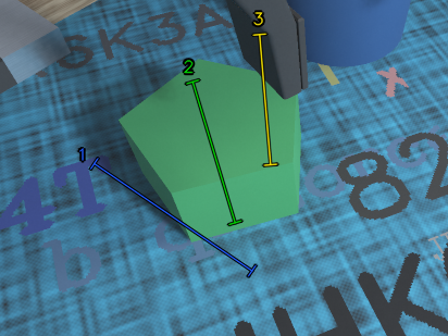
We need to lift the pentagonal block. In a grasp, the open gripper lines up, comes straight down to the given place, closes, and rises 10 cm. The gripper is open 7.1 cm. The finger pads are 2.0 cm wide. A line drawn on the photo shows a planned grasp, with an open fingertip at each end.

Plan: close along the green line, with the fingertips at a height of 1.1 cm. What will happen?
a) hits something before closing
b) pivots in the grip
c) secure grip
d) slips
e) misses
c
